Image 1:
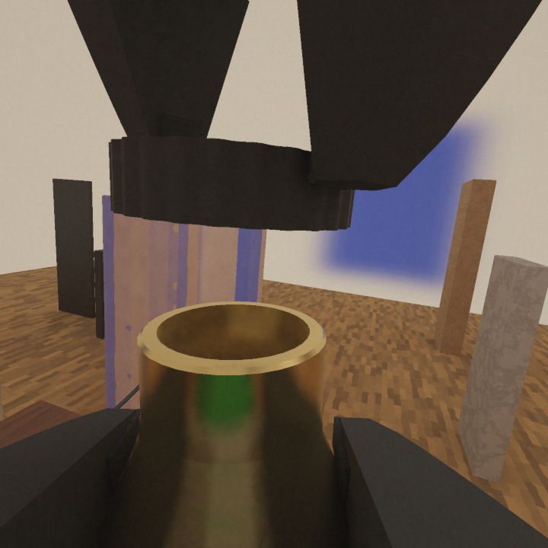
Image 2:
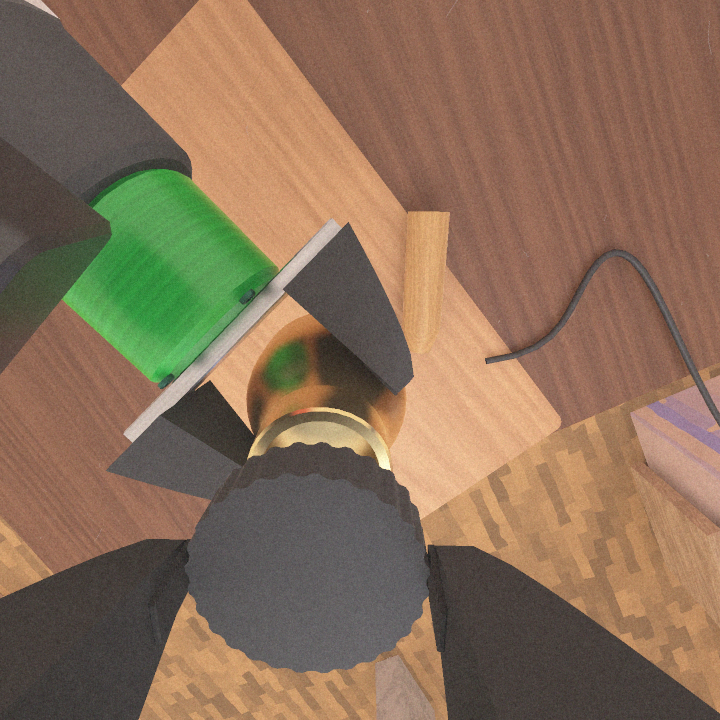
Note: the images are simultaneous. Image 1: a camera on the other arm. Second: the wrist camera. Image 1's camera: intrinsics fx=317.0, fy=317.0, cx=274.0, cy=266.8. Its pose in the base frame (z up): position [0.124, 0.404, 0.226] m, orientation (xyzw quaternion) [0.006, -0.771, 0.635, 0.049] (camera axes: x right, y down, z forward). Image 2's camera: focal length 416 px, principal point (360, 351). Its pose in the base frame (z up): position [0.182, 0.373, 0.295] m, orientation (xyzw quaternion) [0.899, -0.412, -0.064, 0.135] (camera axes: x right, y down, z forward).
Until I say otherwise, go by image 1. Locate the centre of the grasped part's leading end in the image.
(236, 216)
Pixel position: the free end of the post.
(235, 325)
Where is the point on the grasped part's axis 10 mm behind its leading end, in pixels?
(239, 164)
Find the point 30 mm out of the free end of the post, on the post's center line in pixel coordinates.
(237, 181)
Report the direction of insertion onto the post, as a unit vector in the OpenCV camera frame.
[-0.04, 0.98, 0.17]
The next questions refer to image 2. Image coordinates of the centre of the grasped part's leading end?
(314, 538)
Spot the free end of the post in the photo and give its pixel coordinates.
(319, 476)
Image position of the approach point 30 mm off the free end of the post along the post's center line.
(311, 564)
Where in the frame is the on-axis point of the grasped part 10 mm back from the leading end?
(307, 576)
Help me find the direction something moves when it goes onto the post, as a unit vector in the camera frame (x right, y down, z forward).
[-0.04, -0.27, 0.96]
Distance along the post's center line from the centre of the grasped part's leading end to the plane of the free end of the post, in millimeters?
23.2 mm
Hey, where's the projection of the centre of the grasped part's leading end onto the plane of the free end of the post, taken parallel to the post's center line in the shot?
(320, 476)
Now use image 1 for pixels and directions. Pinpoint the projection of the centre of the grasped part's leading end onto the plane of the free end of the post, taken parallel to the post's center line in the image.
(234, 325)
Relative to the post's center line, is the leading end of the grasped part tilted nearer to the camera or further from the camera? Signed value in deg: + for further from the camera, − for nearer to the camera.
+3
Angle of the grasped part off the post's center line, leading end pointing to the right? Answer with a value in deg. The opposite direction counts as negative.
-2
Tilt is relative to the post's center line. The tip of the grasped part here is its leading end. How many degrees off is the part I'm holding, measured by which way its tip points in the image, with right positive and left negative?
-2°
